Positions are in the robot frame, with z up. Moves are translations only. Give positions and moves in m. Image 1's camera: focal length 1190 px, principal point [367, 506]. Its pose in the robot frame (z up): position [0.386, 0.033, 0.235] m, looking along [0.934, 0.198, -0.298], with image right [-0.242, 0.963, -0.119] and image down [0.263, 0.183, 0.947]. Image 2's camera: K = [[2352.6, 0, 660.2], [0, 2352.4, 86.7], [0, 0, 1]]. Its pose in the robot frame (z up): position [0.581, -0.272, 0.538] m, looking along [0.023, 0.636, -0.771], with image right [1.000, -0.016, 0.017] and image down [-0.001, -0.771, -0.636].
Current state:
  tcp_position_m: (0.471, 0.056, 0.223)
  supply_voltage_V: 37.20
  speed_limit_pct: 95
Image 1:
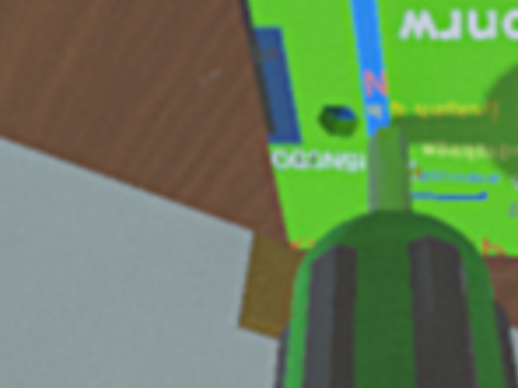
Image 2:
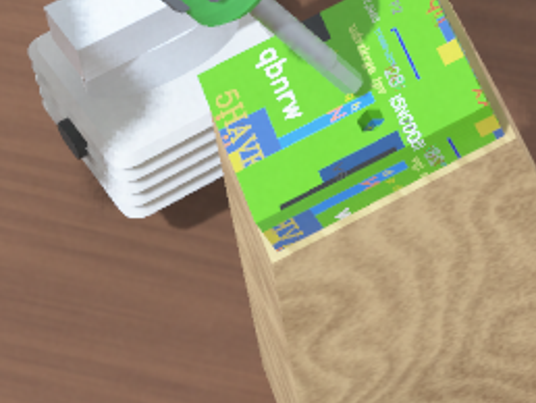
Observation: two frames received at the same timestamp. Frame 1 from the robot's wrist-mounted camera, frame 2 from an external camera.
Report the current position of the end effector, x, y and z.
(0.471, 0.056, 0.223)

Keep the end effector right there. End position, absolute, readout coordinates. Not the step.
(0.471, 0.056, 0.223)

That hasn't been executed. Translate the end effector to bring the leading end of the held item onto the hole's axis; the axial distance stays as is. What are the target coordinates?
(0.474, 0.049, 0.223)
